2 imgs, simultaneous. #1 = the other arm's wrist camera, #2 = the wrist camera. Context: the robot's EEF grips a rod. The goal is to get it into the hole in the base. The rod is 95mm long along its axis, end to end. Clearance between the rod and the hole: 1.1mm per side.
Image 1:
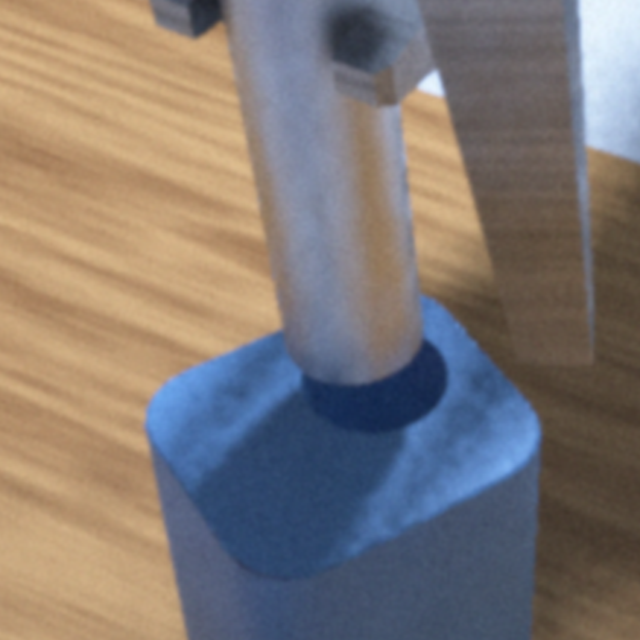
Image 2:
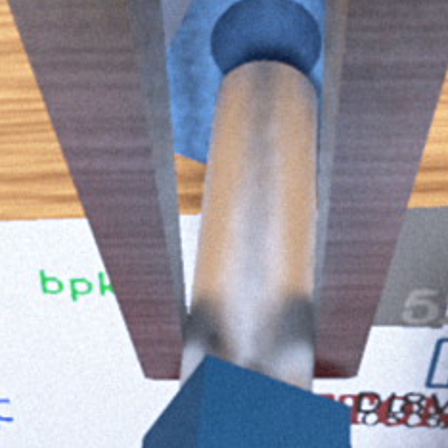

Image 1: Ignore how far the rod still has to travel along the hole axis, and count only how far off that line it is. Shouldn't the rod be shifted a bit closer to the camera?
No
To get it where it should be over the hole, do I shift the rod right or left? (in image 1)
right
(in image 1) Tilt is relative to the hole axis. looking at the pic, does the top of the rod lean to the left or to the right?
left
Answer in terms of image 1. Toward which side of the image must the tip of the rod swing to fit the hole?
Left
